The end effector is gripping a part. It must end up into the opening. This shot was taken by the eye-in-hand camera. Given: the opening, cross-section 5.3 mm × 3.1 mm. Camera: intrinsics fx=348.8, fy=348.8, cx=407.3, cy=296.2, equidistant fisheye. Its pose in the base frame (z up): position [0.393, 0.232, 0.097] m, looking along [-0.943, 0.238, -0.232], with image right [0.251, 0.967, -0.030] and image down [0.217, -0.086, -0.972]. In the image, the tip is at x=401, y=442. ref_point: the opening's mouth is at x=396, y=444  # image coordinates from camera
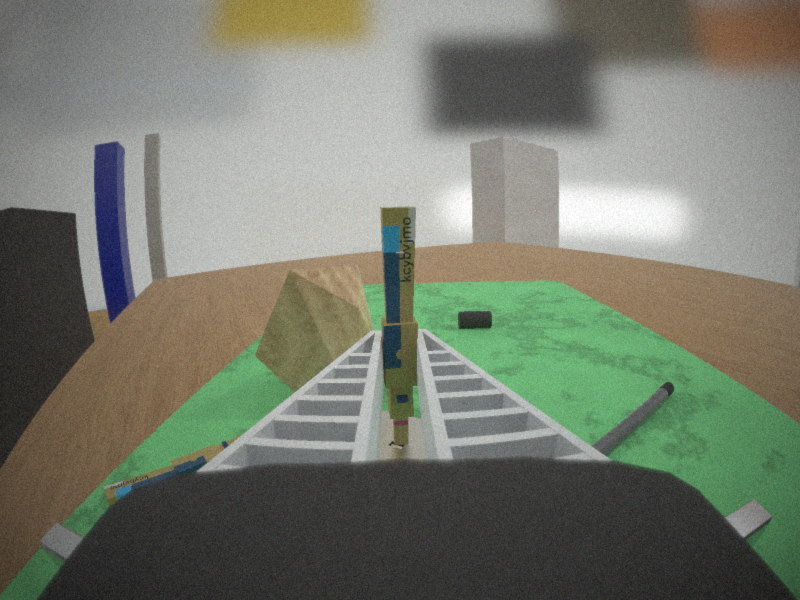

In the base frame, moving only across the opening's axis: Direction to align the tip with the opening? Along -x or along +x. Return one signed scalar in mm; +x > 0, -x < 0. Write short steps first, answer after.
Move right ≈ -1.7 mm, along [0.20, 0.98, 0.00]
Move to the far side ≈ -0.6 mm, along [-0.98, 0.20, 0.00]
x: -1.7 × 0.2 + -0.6 × -0.98 = 0.2 mm
Answer: +0.2

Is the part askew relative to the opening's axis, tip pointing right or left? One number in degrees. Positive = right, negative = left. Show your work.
Tip at x=401, y=442
50 mm back along its center line: x=398, y=316
If it were straight, that would be at x=395, y=312
The difference has a component of 3.5 px right
At about 3.25 px/mm, that's 3.5 / 3.25 = 1.1 mm
Its upper end leans asin(1.1 / 50) = 1° that way, so its tip points left
Answer: -1

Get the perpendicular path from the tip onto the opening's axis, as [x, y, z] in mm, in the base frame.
[0.3, -1.8, 0.0]

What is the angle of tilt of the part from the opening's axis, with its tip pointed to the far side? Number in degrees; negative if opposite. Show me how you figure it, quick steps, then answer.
Tip at x=401, y=442
50 mm back along its center line: x=398, y=316
If it were straight, that would be at x=395, y=312
The difference has a component of 3.5 px to the near side
At about 0.91 px/mm, that's 3.5 / 0.91 = 3.8 mm
Its upper end leans asin(3.8 / 50) = 4° that way, so its tip points to the far side
Answer: +4

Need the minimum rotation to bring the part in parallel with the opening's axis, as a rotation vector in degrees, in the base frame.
[0, -5, 0]

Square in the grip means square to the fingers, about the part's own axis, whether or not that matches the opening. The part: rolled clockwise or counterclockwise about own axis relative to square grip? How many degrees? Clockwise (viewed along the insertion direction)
Unclear from this view: somewhere between 7° clockwise and 22° counterclockwise. A closer look or another angle would help.

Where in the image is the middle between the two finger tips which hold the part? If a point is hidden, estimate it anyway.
x=399, y=352

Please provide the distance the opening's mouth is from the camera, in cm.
13.2 cm

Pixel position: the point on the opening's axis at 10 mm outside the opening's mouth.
x=395, y=422

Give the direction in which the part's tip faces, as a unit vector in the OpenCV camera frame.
[0.00, 0.95, 0.30]

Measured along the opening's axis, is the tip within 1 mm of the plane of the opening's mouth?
Yes

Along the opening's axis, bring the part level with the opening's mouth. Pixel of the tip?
x=401, y=443

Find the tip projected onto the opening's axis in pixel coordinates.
x=396, y=443

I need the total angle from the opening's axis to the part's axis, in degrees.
5

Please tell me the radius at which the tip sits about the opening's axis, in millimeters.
1.8
